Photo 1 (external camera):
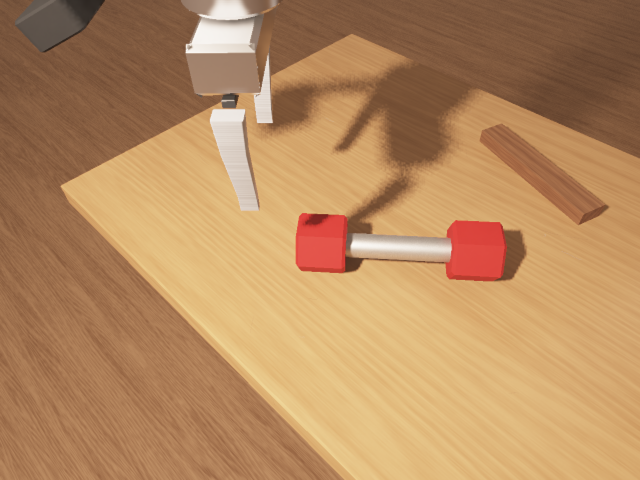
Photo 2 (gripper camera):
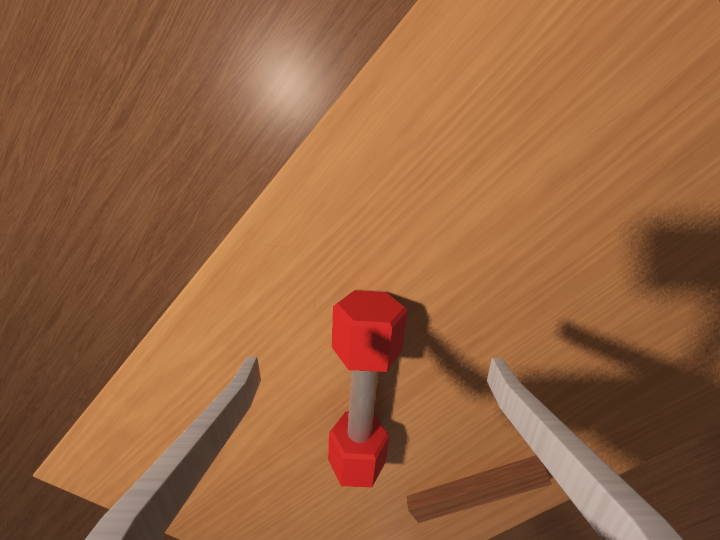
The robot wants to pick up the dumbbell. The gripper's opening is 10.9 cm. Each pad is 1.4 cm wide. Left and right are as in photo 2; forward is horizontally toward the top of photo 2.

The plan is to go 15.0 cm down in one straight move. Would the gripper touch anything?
Yes
